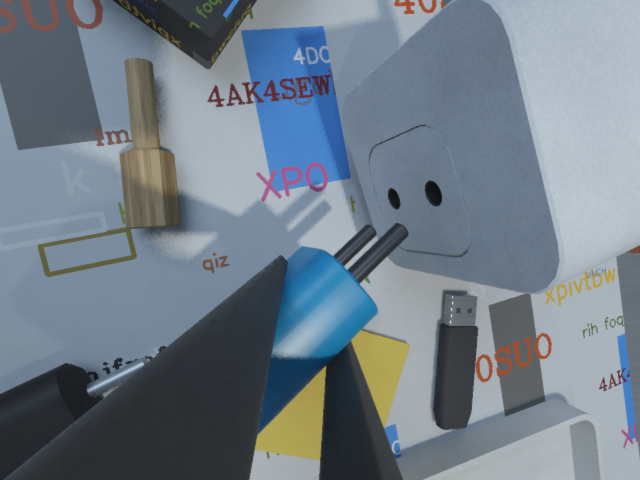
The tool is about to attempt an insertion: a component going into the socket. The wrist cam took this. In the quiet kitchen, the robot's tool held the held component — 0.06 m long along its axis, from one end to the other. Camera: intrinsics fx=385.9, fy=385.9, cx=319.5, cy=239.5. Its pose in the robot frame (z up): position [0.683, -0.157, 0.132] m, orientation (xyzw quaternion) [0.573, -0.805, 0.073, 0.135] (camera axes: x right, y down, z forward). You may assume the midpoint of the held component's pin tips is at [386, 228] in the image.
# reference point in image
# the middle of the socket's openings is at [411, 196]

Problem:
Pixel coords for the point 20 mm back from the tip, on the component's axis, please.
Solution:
[332, 280]

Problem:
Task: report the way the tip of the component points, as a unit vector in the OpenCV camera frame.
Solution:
[0.72, -0.67, 0.18]

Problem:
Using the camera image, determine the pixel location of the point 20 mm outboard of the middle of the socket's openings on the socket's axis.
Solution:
[342, 221]

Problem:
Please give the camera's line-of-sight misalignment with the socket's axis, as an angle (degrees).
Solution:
59.5

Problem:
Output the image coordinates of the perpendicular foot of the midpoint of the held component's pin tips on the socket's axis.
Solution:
[387, 205]

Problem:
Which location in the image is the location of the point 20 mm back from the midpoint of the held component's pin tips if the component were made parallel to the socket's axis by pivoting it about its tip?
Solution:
[318, 254]

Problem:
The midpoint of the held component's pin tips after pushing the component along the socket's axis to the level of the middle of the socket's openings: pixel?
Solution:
[408, 220]

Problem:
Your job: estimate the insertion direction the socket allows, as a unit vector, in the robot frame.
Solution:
[0.00, -1.00, 0.00]

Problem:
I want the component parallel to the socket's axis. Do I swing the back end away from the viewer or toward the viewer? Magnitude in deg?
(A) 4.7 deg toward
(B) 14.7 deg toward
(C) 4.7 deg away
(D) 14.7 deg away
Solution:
A

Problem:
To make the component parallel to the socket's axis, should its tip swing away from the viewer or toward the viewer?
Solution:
Away

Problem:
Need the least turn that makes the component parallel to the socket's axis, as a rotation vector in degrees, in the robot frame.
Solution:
[1, 0, -23]

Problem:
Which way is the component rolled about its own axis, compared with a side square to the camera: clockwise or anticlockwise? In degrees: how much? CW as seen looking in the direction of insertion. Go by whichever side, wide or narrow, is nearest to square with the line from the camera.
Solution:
16.9 deg clockwise

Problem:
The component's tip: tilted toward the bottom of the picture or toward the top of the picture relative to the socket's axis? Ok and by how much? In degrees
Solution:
22.2 deg up

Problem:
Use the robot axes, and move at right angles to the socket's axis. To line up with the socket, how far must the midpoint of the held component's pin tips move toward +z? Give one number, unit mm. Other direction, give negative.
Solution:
+4.8

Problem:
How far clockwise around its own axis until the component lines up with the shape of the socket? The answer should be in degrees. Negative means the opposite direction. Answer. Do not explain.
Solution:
+2.0

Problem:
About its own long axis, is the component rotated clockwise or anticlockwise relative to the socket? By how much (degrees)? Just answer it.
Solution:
2.0 deg anticlockwise

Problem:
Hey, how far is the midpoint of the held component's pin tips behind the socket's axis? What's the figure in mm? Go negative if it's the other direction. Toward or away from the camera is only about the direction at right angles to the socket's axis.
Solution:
+5.6

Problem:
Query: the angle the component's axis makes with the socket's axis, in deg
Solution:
22.7
